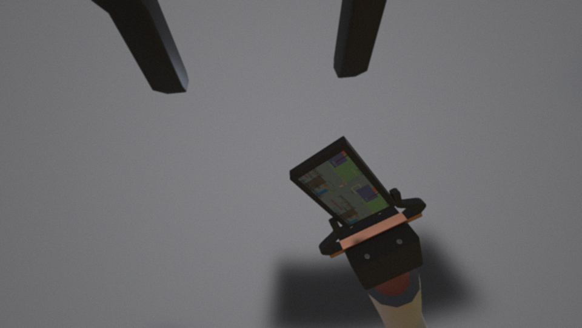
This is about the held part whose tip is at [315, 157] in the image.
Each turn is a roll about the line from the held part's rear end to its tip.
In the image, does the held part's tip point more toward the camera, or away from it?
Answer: toward

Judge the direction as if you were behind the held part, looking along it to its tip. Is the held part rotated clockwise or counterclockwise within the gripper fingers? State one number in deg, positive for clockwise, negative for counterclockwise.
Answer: -11.0
